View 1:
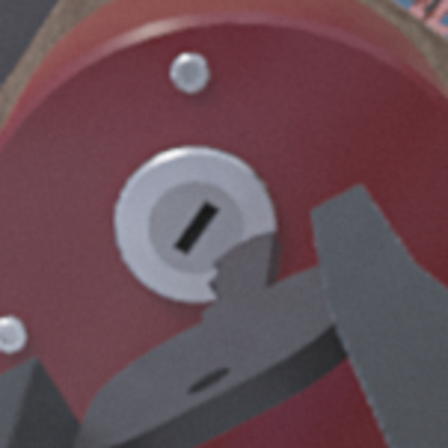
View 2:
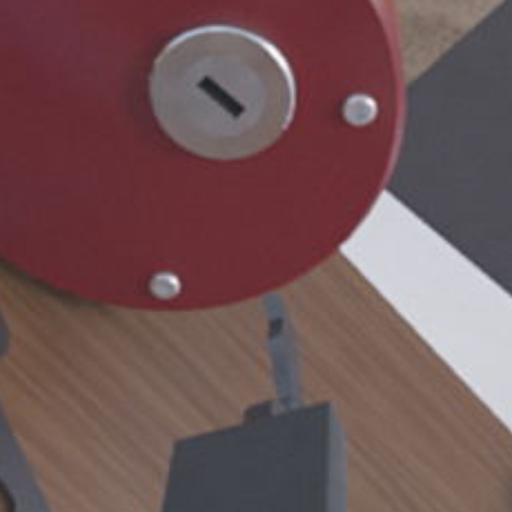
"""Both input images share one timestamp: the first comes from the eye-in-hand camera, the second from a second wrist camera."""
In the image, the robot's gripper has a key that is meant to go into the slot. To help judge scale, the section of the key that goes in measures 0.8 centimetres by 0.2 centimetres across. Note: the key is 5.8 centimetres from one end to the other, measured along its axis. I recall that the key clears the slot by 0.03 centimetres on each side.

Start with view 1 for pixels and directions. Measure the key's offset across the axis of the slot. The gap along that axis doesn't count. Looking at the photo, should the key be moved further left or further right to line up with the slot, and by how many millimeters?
Further left, 6.6 mm
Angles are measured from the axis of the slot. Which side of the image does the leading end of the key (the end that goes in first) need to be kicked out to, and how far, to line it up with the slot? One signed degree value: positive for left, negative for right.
4°
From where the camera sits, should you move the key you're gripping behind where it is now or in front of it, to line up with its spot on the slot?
Behind
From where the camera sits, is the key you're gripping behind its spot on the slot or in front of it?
In front
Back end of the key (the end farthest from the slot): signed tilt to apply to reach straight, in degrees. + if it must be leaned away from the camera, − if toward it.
5°
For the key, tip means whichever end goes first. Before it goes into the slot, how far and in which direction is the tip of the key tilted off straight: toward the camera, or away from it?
5° away from the camera
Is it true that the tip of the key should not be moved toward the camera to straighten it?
No
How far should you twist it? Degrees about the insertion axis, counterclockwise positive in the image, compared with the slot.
+27
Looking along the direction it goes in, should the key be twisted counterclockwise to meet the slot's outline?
Yes.
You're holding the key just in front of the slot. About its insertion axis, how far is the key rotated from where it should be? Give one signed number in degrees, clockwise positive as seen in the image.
+27°
